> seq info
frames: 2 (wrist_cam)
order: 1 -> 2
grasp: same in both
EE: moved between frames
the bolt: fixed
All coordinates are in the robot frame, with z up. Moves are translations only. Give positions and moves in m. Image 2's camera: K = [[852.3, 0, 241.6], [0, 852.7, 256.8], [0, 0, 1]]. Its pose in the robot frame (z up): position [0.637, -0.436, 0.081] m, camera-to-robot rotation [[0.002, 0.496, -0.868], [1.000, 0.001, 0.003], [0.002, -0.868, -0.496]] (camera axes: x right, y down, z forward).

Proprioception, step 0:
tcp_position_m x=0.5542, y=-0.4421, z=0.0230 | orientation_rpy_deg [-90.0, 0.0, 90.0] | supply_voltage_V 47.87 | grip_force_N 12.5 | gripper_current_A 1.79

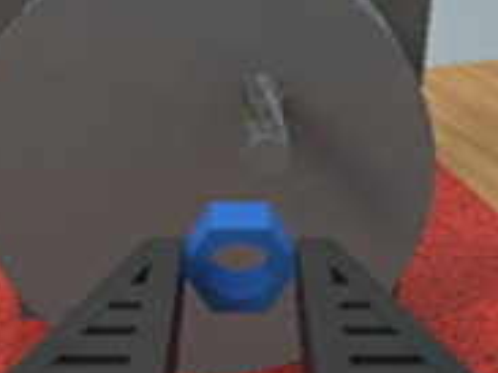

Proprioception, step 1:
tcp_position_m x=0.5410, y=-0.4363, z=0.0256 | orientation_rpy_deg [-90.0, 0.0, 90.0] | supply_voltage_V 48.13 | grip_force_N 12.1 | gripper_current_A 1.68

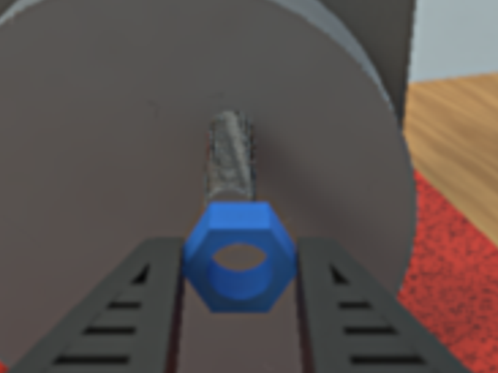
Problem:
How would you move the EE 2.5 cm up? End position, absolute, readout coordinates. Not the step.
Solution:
x=0.5410, y=-0.4363, z=0.0506
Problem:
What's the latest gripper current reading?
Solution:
1.68 A
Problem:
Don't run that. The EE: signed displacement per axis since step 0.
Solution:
x=-0.0132, y=0.0058, z=0.0026
